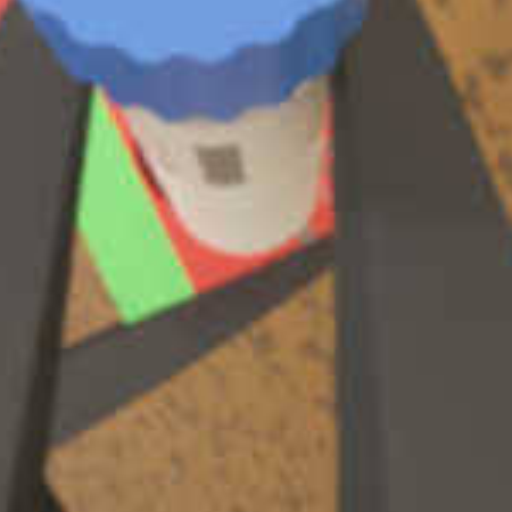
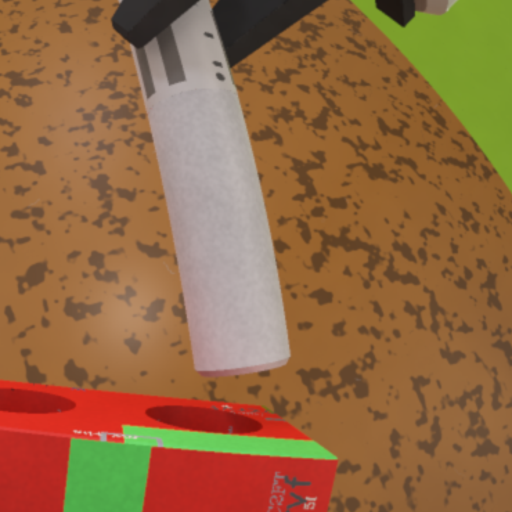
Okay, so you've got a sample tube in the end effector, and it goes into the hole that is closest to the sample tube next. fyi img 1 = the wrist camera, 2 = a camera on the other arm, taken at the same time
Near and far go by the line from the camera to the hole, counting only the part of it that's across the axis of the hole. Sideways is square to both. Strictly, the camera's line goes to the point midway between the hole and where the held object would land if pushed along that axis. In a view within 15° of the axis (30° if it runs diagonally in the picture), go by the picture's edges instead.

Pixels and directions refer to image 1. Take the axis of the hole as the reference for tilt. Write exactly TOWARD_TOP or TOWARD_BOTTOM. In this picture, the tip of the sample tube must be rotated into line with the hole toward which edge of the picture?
TOWARD_TOP
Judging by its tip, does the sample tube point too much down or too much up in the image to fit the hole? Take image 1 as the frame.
down
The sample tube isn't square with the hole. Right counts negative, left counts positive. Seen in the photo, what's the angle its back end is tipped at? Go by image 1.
3°
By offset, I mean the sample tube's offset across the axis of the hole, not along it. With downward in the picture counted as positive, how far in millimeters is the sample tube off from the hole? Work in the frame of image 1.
+4.5 mm
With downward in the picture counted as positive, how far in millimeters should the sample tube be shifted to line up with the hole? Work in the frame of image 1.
-4.5 mm
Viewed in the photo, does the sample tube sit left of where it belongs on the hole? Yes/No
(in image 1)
No
